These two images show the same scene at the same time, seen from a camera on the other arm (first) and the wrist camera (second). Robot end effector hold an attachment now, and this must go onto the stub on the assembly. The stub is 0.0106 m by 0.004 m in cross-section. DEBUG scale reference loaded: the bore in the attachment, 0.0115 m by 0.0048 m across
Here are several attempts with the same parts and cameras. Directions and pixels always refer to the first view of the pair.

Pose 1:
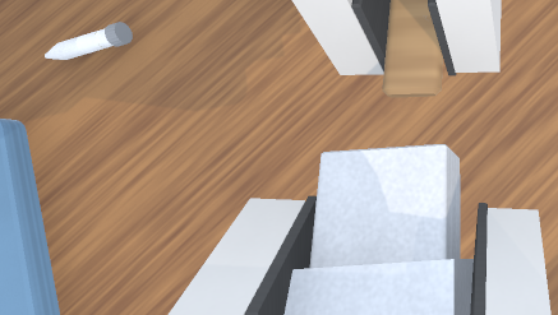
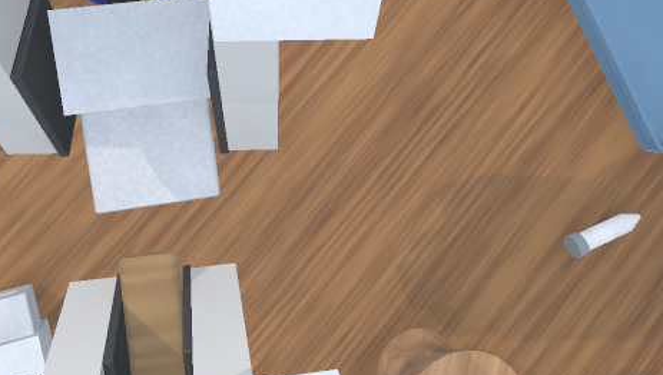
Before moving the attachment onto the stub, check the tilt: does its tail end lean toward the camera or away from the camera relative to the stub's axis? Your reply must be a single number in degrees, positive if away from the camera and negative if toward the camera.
-1
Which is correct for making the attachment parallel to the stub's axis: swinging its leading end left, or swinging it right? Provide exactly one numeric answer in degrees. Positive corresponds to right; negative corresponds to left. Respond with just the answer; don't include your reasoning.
+2
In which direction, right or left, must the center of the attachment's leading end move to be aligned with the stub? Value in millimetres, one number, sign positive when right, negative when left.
+2.2
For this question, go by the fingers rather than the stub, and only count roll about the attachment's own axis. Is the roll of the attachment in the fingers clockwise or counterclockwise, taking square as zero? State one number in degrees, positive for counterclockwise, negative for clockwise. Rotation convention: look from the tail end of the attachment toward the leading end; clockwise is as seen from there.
+9
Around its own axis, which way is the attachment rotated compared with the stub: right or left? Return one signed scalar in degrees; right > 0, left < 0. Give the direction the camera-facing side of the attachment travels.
-1
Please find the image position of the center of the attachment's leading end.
(394, 155)
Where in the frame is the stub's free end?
(411, 95)
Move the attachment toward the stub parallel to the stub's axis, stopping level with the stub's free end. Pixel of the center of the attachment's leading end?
(399, 99)

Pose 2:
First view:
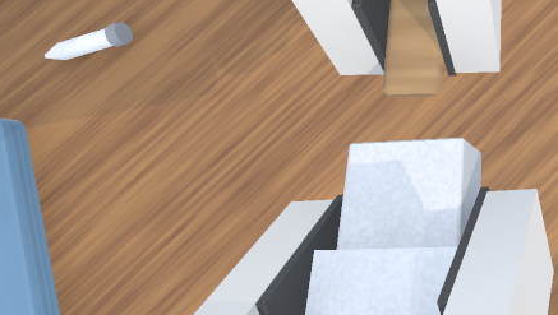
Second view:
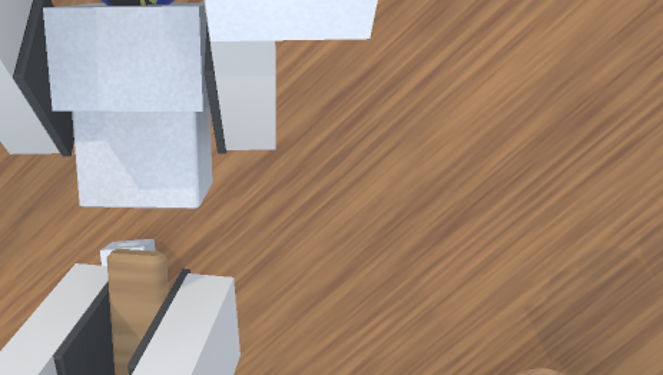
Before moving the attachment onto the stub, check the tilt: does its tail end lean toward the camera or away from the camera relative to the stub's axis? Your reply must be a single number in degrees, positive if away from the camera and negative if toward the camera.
-1
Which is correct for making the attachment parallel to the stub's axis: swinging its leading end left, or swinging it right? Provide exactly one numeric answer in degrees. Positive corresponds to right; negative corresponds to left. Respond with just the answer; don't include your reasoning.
-1
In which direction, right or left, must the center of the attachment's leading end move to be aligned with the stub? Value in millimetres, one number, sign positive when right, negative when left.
-1.9
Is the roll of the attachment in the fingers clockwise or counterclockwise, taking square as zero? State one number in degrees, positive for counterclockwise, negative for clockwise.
-5
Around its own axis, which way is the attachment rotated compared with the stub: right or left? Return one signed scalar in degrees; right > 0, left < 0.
-7
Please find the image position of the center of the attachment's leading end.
(418, 148)
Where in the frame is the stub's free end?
(411, 95)
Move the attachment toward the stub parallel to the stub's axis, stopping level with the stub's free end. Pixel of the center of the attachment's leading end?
(421, 106)

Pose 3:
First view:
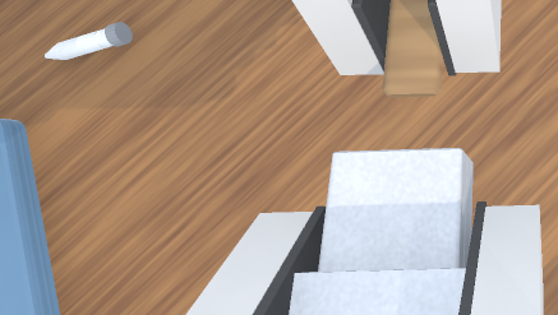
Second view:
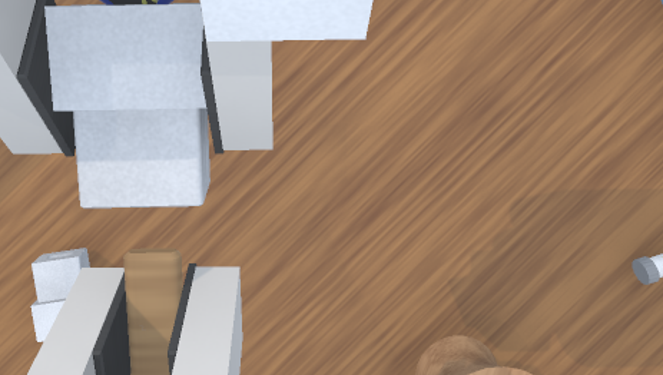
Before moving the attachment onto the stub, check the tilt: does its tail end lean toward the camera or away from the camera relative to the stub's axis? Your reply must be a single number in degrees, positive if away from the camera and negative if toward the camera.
0
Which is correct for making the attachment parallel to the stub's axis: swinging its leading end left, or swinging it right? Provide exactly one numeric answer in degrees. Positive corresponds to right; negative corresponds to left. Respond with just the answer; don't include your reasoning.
0
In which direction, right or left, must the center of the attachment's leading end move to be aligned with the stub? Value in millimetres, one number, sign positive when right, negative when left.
0.0
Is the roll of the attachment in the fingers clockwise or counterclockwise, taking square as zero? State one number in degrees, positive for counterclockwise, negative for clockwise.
0
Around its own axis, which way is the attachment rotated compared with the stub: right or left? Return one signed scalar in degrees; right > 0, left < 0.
0
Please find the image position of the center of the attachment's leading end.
(407, 156)
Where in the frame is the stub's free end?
(411, 95)
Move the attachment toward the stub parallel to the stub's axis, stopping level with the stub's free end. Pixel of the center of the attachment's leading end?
(411, 95)
